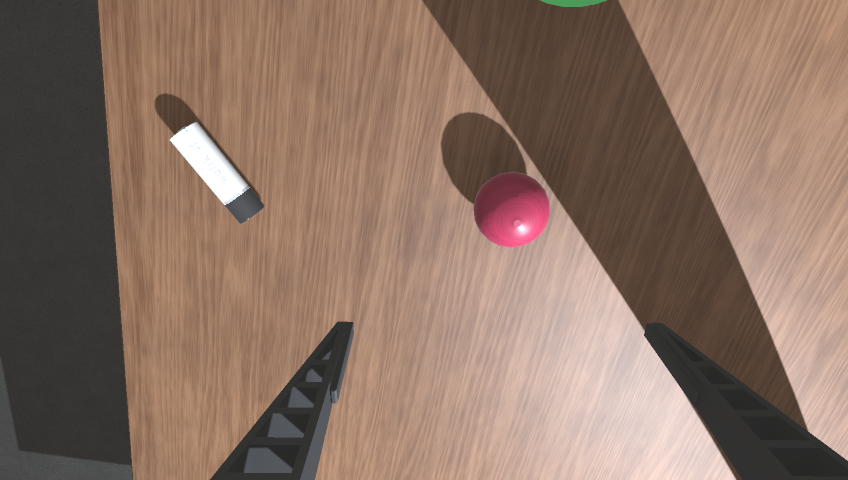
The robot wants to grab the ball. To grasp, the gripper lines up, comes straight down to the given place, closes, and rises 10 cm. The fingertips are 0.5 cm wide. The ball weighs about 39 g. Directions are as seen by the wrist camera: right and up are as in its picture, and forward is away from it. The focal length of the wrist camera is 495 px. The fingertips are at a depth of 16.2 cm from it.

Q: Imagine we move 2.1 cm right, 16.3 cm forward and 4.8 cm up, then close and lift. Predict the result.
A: It's held firmly, and lifts cleanly.
